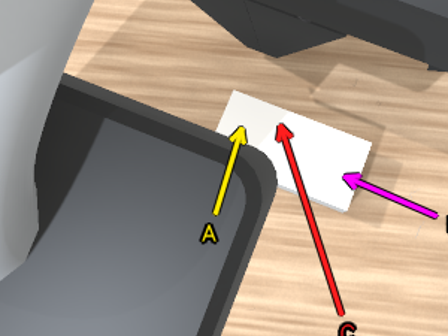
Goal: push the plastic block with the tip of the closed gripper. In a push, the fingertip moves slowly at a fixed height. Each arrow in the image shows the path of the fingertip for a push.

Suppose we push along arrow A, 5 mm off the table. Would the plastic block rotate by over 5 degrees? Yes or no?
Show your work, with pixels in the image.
The push goes from [215, 213] to [241, 129].
In the image, it goes mostly up.
The center of mass is at [288, 152].
The push's line passes left of the center of mass.
Pushing up, left of the center of mass, turns it clockwise.
Answer: Yes
